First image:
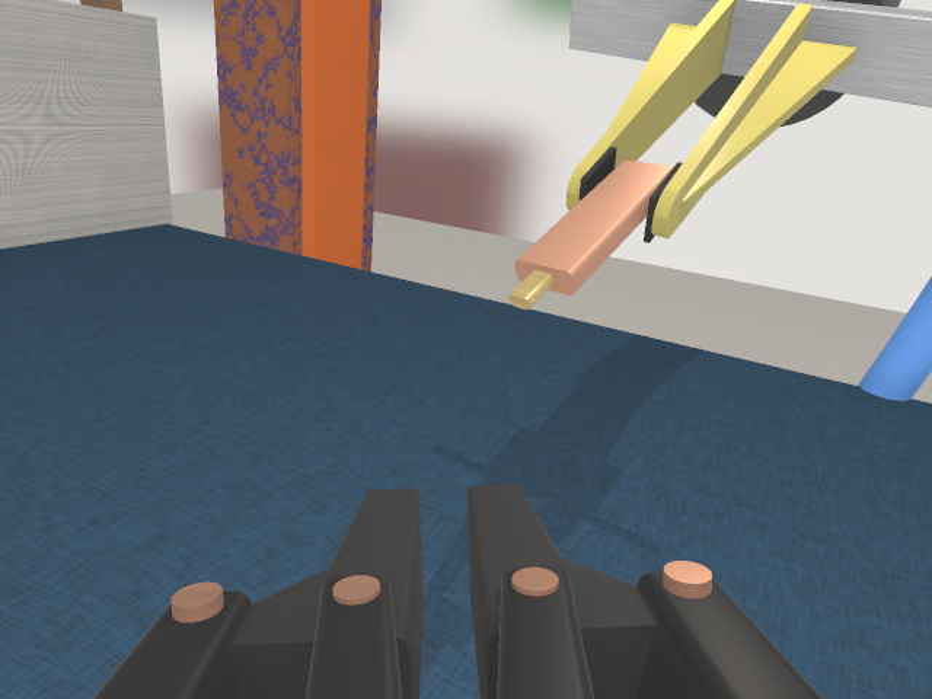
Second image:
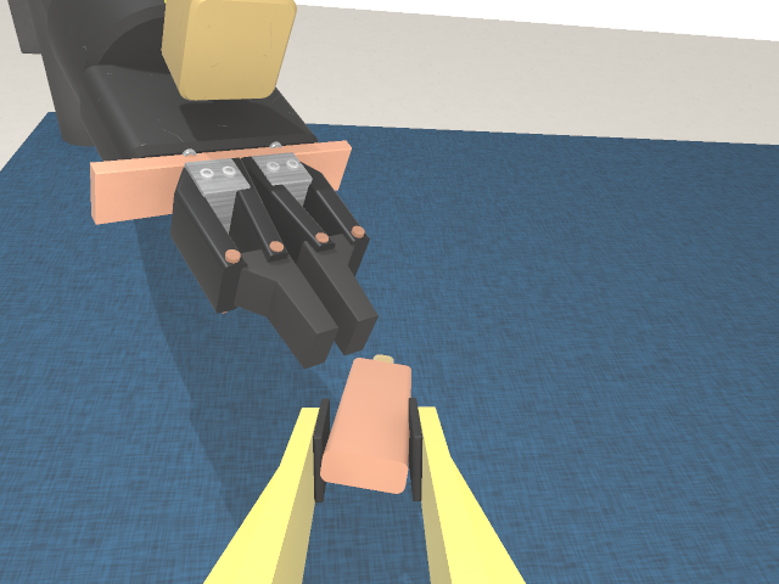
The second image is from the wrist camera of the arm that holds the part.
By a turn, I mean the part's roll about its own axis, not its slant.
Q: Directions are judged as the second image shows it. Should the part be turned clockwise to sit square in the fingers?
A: no
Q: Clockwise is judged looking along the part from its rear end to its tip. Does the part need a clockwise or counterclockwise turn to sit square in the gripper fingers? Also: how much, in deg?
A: counterclockwise, 9°
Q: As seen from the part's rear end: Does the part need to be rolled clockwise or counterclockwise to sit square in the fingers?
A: counterclockwise
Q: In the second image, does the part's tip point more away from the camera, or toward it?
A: away
